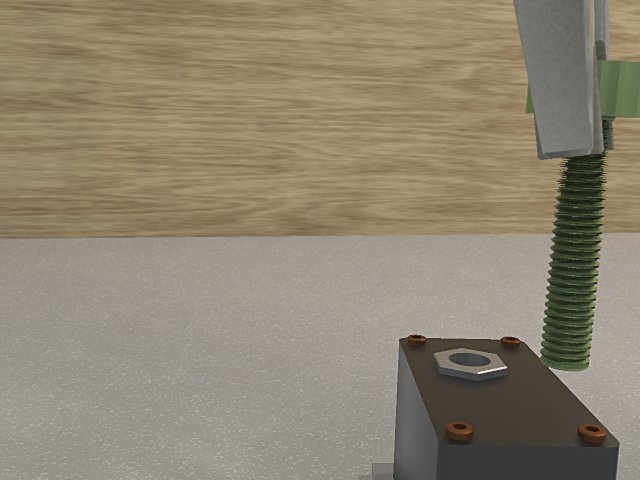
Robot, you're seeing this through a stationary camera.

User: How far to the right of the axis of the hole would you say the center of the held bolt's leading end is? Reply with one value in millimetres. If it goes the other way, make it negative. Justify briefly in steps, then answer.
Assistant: Lower end at [563, 363], hole at [469, 359]
Gap along the axis ≈ 11.5 mm
Pushed straight in, it lands at [560, 408]
Its miss has a component of 93.3 px right
Scale that way ≈ 3.8 px/mm
Offset = 93.3 / 3.8 = 24.6 mm
Answer: 24.6
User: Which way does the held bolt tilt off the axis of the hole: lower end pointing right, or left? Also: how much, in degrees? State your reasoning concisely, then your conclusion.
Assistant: Lower end at [563, 363]
50 mm back along its center line: [584, 159]
If it were straight, that would be at [580, 159]
The difference has a component of 3.9 px right
At about 4.51 px/mm, that's 3.9 / 4.51 = 0.9 mm
Its rear end leans asin(0.9 / 50) = 1° that way, so its lower end points left
Answer: 1° left
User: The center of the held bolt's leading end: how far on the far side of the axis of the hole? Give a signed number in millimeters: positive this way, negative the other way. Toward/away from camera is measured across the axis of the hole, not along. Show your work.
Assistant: Lower end at [563, 363], hole at [469, 359]
Gap along the axis ≈ 11.5 mm
Pushed straight in, it lands at [560, 408]
Its miss has a component of 37.6 px to the near side
Scale that way ≈ 1.24 px/mm
Offset = 37.6 / 1.24 = 30.3 mm
Answer: -30.3
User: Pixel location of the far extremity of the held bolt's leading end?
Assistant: [562, 356]
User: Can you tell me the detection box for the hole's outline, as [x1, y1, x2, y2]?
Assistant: [448, 352, 490, 366]
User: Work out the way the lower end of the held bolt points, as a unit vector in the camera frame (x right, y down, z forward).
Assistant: [-0.04, 0.99, 0.16]
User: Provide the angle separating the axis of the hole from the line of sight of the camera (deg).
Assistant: 72
